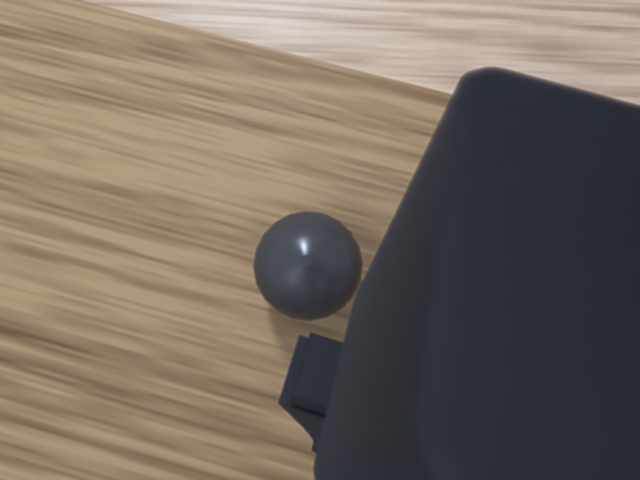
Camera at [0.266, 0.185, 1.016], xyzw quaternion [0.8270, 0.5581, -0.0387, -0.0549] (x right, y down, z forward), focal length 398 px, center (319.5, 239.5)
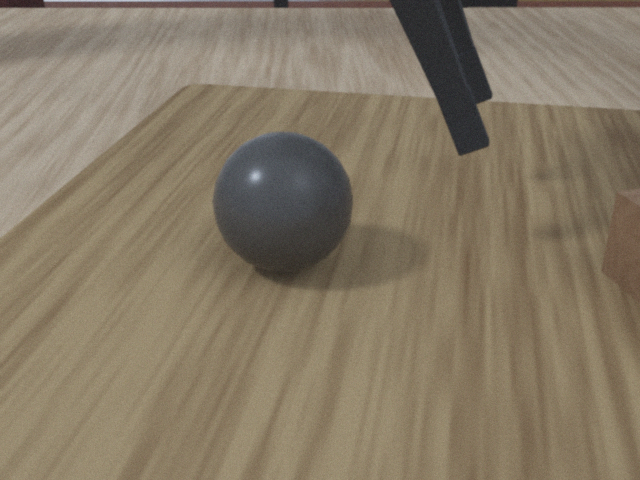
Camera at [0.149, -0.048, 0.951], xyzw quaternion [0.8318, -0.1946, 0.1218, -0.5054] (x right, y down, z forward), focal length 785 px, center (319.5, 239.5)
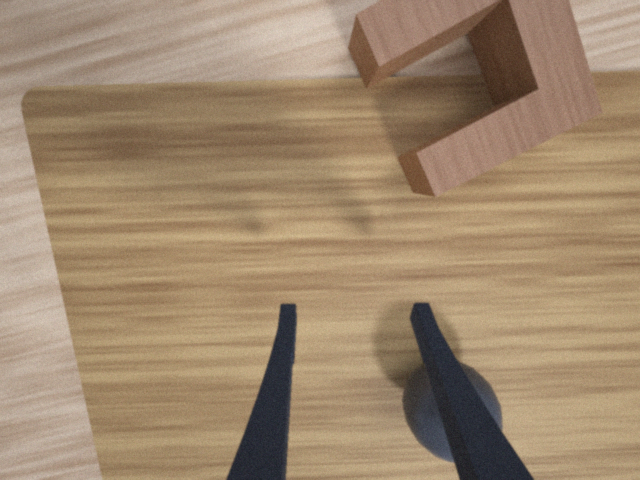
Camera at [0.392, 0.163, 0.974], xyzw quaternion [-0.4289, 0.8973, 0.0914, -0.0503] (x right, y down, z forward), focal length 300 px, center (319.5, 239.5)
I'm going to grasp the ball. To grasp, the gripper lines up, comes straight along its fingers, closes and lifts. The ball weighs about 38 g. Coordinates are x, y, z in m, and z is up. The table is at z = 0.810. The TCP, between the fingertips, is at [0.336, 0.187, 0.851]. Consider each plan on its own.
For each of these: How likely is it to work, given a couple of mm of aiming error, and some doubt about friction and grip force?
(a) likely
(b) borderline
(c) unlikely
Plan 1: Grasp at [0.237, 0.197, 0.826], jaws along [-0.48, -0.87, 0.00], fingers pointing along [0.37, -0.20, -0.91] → c
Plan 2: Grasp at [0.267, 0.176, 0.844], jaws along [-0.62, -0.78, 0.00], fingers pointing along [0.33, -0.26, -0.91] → c
